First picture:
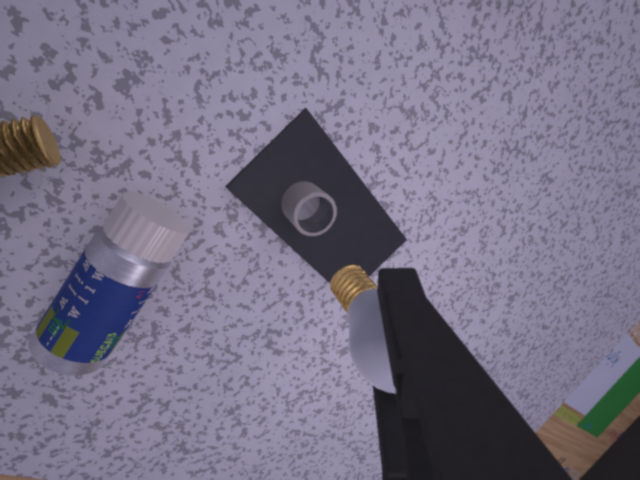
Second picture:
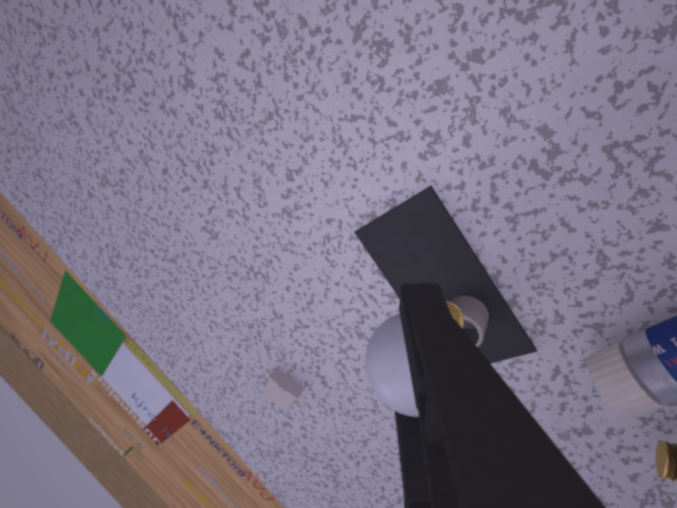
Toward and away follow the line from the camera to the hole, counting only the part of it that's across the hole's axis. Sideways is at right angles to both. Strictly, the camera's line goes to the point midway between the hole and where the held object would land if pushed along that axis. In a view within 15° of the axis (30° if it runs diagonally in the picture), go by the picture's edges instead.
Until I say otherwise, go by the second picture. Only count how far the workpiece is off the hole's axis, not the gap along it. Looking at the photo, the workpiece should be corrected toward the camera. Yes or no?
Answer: No

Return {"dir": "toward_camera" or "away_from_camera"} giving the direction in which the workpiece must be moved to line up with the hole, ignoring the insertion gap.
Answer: {"dir": "away_from_camera"}

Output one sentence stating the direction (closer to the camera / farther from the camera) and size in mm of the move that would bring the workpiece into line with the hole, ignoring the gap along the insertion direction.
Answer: Move it 18 mm farther from the camera.

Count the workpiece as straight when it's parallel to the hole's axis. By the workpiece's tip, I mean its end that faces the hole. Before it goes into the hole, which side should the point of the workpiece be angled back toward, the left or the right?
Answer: It should be angled back toward the left.

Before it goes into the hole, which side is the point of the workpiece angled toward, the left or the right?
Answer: It's angled toward the right.

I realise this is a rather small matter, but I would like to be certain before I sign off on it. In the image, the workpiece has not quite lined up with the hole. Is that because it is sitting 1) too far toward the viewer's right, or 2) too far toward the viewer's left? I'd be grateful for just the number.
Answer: 2

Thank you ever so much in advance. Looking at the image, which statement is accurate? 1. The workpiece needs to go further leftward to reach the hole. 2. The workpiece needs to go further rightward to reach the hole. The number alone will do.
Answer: 2

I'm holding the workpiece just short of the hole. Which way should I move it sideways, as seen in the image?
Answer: Right.

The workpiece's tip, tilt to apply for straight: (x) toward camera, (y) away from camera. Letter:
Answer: x

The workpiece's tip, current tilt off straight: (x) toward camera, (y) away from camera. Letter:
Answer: y
